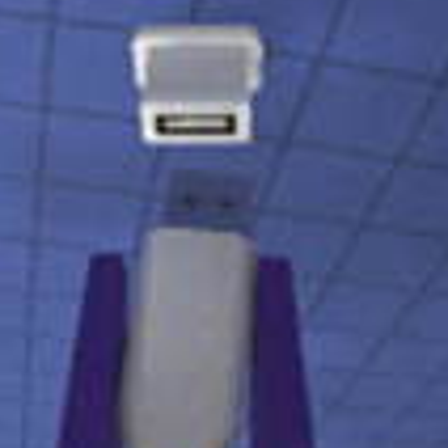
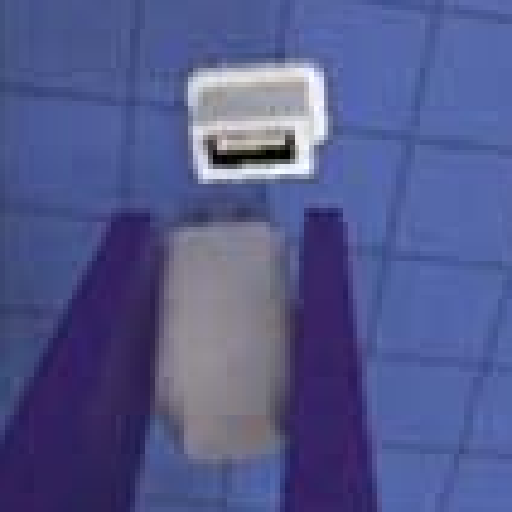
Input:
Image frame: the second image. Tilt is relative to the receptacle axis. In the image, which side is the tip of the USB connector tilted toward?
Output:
Left

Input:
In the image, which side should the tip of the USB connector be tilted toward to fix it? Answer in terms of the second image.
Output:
Right

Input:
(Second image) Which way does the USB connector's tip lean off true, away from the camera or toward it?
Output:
Away

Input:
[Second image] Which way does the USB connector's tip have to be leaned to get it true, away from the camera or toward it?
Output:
Toward

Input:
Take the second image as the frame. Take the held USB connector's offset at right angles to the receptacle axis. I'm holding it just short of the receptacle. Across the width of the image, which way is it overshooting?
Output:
To the left.

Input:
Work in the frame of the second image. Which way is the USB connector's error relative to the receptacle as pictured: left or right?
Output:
Left

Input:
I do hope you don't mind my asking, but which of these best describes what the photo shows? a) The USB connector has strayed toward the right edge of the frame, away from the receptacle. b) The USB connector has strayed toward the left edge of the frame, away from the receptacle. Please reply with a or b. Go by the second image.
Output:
b

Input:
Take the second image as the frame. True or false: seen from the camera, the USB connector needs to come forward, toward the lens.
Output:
True
